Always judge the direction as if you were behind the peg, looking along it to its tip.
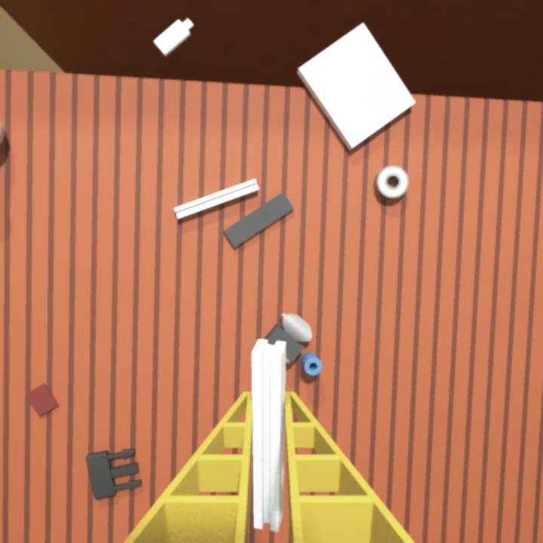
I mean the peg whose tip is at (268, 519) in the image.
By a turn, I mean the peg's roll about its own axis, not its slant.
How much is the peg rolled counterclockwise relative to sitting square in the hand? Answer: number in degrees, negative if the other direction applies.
-12
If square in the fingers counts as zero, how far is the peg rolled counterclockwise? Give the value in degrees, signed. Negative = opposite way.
-12
